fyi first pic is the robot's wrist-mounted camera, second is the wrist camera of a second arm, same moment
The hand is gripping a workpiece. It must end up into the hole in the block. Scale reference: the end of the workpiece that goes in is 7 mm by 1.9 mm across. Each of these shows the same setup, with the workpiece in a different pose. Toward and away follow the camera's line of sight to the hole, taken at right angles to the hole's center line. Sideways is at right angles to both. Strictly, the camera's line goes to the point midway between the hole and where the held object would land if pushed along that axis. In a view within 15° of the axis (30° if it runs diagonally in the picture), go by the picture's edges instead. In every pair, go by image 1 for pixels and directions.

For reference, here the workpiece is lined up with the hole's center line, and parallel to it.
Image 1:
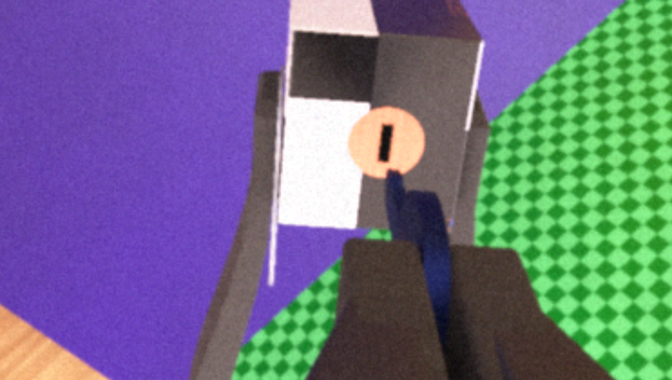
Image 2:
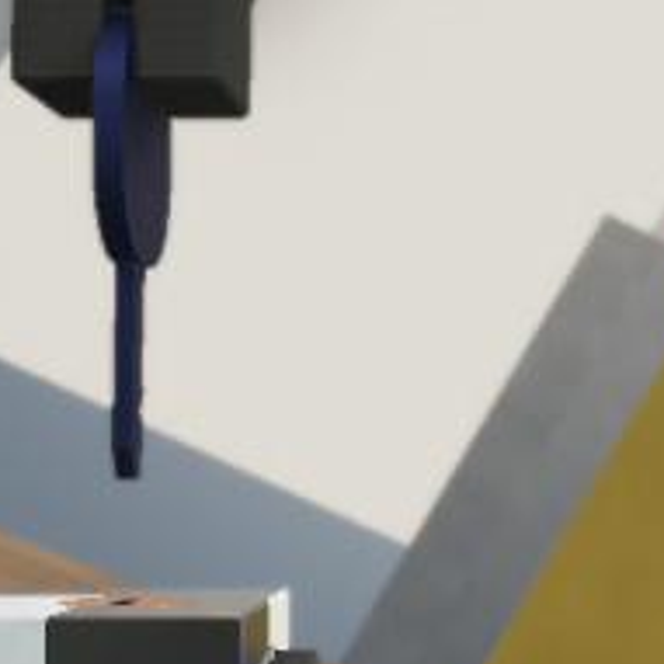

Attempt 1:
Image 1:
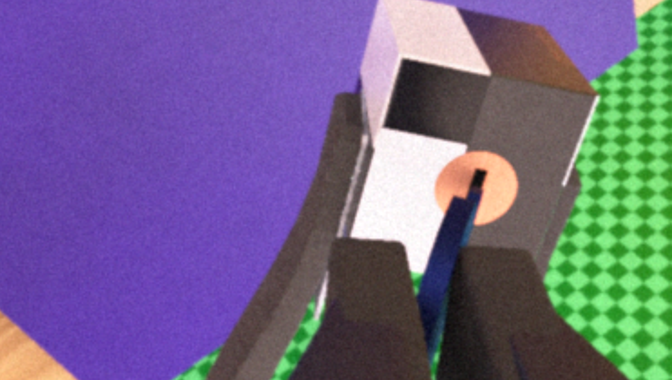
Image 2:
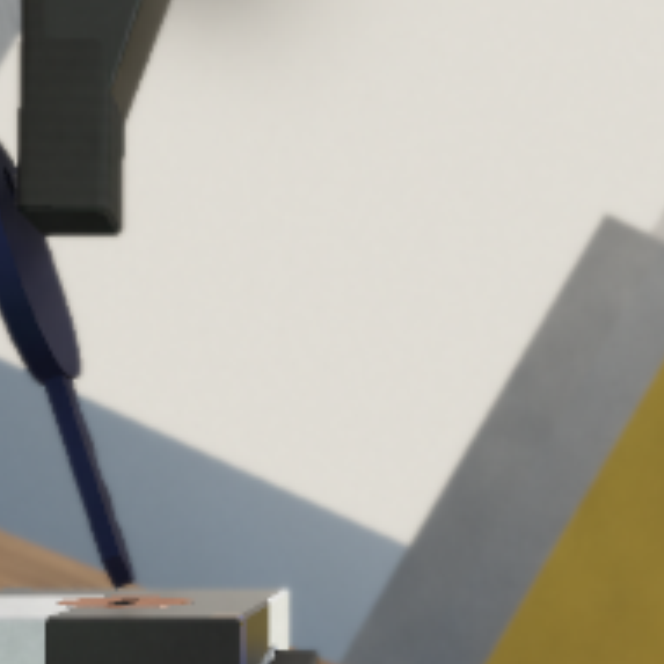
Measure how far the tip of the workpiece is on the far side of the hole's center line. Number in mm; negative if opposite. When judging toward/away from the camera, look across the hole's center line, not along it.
0.0
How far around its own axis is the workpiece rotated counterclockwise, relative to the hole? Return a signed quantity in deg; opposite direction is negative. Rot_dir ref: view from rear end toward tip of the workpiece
3
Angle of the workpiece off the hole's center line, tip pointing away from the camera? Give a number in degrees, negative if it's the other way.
11

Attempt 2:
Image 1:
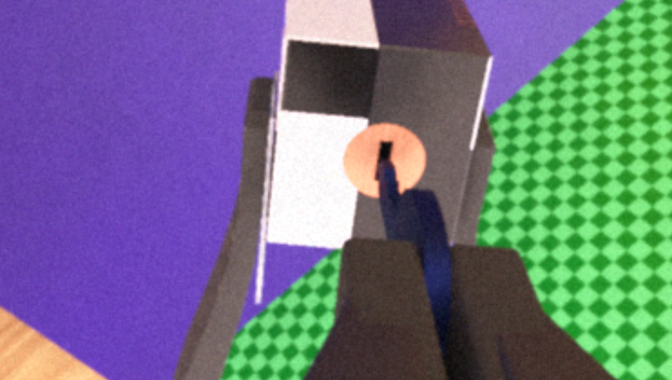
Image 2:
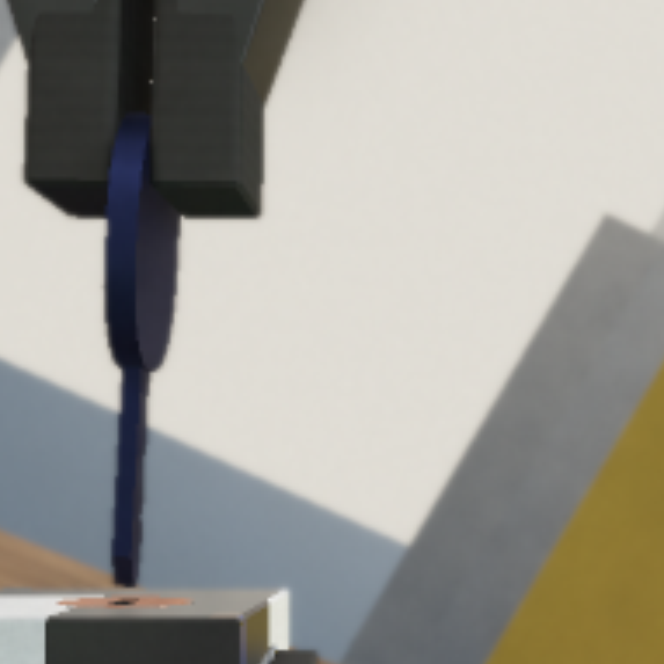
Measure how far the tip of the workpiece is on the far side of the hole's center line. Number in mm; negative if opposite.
0.0
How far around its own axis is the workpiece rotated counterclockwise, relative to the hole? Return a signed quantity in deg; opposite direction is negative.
1
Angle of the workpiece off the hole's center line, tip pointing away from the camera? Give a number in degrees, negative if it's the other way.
-1

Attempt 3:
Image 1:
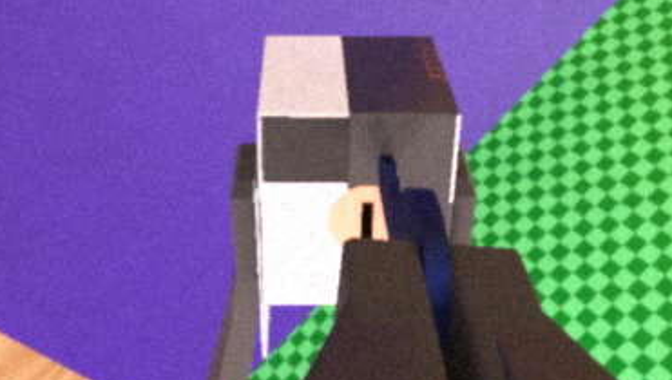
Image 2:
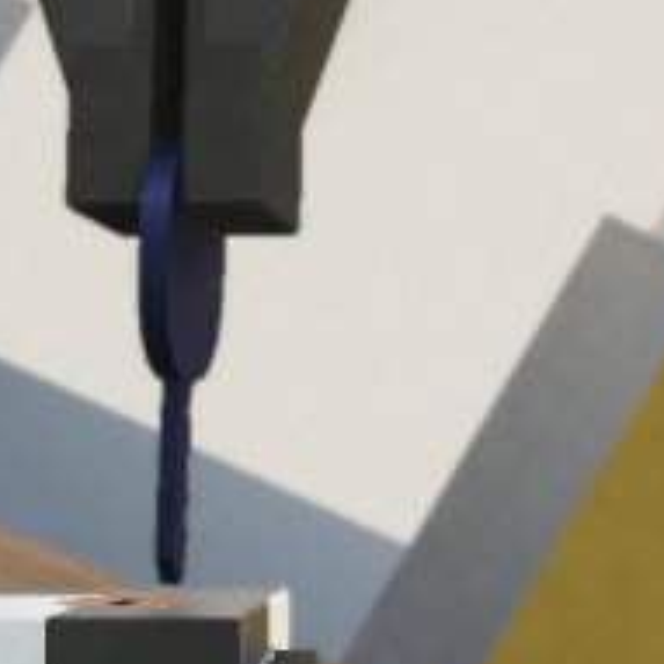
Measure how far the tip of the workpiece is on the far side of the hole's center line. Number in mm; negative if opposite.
-11.1
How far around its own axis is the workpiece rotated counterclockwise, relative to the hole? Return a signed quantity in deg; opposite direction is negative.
-4
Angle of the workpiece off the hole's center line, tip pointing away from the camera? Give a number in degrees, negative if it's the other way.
-2

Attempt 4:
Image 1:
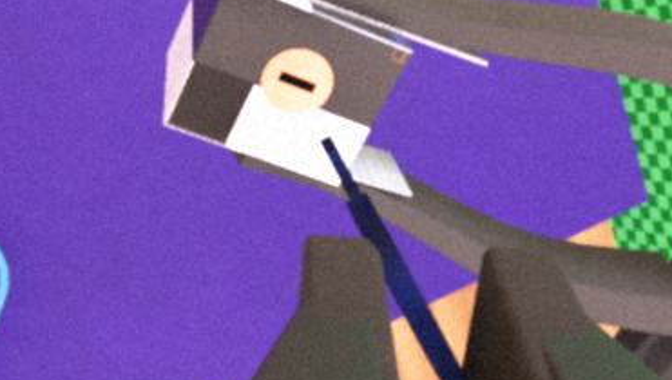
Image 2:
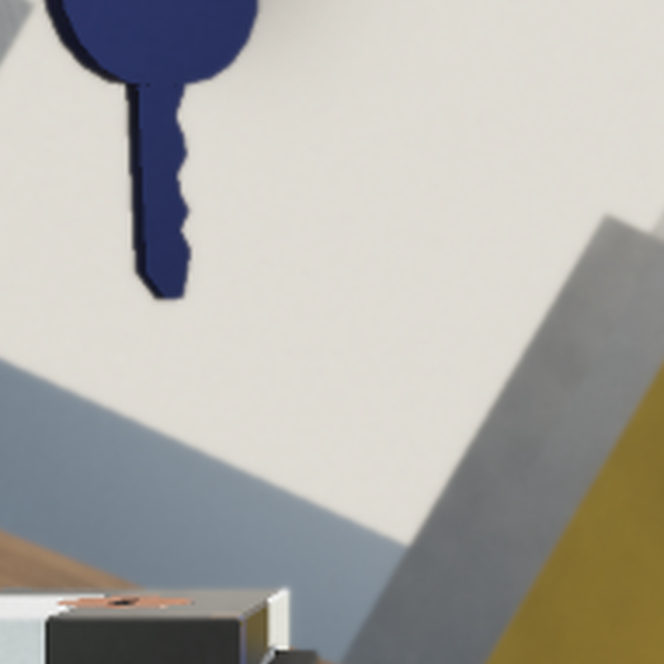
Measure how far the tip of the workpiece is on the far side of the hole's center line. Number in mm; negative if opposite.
-2.9
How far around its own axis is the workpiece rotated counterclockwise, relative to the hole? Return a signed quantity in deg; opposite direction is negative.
-40
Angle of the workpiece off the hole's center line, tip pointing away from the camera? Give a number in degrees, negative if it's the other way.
-8
